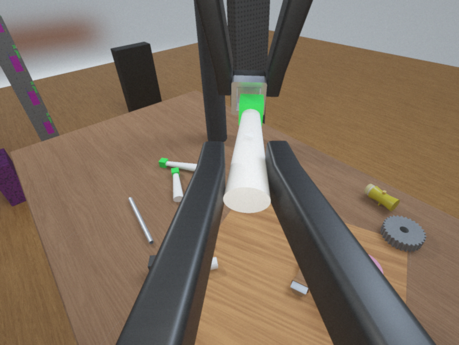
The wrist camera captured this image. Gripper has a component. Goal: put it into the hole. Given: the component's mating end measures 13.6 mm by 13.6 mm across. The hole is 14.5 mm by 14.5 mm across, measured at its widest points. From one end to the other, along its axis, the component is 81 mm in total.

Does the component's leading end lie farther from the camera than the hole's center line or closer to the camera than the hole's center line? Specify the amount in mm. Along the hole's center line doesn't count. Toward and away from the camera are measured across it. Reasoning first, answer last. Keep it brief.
Tip at (251, 104), hole at (248, 99)
Gap along the axis ≈ 7.1 mm
Pushed straight in, it lands at (251, 99)
Its miss has a component of 0.4 px farther from the camera
Scale that way ≈ 1.54 px/mm
Offset = 0.4 / 1.54 = 0.3 mm
Answer: Farther, 0.3 mm
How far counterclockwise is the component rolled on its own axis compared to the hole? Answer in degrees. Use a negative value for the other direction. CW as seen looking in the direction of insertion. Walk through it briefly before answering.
Across its tip, its midline runs from (240, 103) to (262, 104)
Matched to the hole, that would run from (240, 103) to (262, 104)
So it's rolled about 0°
Answer: 0
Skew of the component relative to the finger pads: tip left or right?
Right
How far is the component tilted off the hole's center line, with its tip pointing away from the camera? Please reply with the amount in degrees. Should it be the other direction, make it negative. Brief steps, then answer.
If it were straight, the component would be seen about 23° from end-on
It's seen about 25° from end-on
Its back end leans 25 - 23 = 2° farther from the camera, so its tip points closer to the camera
Answer: -2
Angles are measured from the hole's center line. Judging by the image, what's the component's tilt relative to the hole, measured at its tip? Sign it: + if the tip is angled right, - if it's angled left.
2°
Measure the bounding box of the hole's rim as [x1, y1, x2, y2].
[236, 87, 261, 110]
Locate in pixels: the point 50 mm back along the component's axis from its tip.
(249, 152)
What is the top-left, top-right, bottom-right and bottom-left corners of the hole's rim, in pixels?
(237, 87), (261, 88), (259, 110), (236, 109)
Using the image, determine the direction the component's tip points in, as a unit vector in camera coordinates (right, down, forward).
[0.07, -0.63, 0.77]
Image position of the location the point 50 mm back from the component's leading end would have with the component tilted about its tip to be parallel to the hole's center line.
(252, 149)
